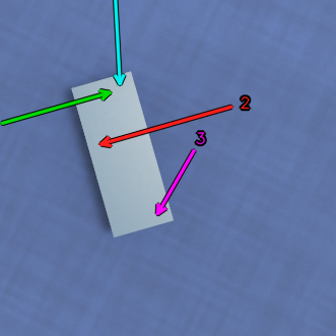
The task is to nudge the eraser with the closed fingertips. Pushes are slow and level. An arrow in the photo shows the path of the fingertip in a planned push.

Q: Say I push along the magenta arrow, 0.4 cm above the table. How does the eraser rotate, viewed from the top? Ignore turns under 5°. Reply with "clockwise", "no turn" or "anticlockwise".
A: clockwise
